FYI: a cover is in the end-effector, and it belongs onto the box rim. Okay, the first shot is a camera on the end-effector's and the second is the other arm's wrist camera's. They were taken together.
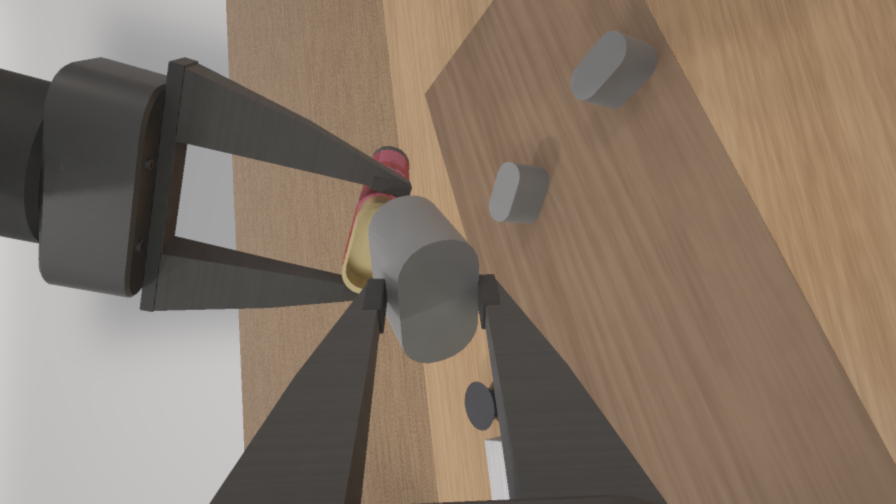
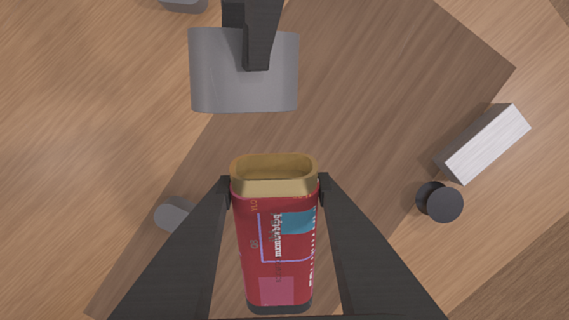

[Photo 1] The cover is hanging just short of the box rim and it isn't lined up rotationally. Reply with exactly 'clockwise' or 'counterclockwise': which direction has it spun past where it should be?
counterclockwise
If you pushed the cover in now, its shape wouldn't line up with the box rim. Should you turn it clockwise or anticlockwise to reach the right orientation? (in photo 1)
Turn it clockwise.
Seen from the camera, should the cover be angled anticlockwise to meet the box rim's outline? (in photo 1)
No
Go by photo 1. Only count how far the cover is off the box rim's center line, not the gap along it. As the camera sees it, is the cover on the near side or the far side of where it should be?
the near side
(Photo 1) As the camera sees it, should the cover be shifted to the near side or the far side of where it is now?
the far side
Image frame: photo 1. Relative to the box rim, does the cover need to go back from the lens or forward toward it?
Back from the lens, 10 mm.
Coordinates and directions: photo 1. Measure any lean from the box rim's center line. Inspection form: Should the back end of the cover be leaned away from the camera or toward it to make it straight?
The back end should be leaned 7° toward the camera.
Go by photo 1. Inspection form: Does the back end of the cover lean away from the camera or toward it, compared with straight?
The back end leans 7° away from the camera.
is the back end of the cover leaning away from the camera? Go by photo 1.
yes
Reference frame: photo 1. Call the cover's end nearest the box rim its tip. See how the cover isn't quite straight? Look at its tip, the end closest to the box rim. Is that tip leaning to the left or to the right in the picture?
Left
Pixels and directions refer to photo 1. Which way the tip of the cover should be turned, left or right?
It should be turned to the right.
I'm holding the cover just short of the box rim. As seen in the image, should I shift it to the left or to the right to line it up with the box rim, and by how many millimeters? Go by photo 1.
To the left, 14 mm
